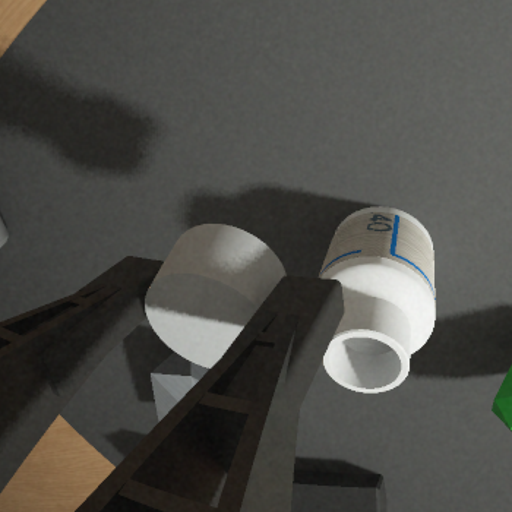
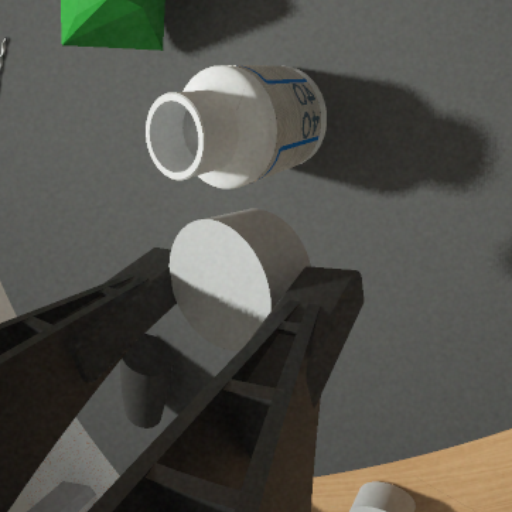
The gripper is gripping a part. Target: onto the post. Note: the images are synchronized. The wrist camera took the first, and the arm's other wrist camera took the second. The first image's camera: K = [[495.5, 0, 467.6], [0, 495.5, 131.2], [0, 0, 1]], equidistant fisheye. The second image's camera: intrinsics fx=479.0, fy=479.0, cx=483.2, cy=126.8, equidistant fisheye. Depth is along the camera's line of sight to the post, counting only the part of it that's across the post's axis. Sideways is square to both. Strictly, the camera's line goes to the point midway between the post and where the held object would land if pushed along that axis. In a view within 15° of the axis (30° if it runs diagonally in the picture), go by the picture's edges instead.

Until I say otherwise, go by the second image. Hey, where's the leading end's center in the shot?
(261, 267)

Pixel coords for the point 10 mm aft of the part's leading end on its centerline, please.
(231, 280)

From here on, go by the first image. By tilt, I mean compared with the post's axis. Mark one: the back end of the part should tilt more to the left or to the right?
left

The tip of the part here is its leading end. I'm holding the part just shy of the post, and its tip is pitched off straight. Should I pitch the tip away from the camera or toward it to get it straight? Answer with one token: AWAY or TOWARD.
AWAY

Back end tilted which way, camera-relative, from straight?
Away from the camera.

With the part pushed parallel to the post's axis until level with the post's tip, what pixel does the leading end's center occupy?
(235, 264)

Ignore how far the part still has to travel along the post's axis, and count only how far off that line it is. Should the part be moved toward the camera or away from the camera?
away from the camera

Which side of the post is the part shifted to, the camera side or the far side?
The camera side, 12.9 mm.

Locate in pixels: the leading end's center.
(229, 274)

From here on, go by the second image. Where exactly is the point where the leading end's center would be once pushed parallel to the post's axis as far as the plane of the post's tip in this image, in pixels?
(270, 261)

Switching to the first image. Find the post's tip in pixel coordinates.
(365, 364)

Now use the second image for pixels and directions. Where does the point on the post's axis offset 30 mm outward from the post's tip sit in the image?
(64, 158)

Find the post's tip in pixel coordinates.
(172, 137)

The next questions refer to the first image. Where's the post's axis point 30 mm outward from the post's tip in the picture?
(350, 475)

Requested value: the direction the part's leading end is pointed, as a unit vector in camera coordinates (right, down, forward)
[-0.11, -0.40, 0.91]

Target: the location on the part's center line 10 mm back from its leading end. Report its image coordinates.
(214, 308)

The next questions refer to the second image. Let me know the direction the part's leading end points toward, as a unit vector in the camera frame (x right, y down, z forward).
[0.16, 0.02, 0.99]

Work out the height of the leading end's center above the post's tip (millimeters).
3.5 mm

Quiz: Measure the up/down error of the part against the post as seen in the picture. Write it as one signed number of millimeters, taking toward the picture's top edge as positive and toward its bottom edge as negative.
-32.1 mm

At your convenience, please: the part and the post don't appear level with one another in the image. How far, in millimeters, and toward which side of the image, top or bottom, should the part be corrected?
Toward the top, 32.1 mm

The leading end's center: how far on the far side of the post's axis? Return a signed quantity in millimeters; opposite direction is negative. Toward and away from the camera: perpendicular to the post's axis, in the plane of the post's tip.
-13.8

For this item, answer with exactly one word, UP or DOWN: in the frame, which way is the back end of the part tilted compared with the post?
UP

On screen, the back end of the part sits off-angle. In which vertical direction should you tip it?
Down
